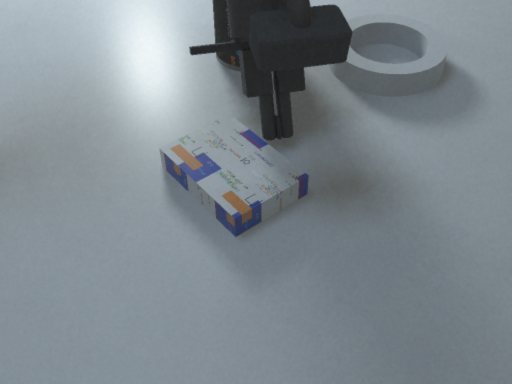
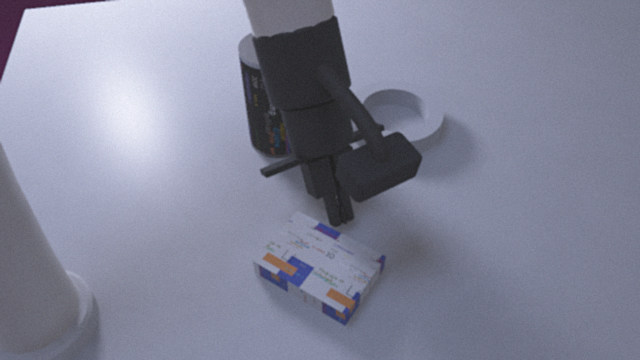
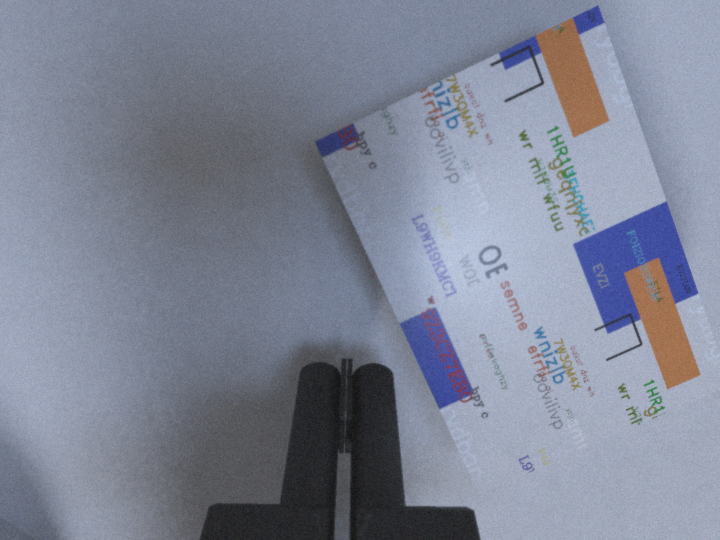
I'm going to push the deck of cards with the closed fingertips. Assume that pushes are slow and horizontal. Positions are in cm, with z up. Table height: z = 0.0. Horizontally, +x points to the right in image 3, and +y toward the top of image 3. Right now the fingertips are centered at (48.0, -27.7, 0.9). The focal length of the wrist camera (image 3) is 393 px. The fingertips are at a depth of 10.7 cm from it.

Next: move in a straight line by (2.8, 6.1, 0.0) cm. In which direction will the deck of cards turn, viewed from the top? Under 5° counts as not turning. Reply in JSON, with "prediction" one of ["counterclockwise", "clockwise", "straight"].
{"prediction": "clockwise"}

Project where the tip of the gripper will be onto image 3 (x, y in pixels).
(457, 142)

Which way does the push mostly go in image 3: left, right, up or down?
up

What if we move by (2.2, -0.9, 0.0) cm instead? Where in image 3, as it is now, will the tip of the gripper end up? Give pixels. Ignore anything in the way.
(426, 405)
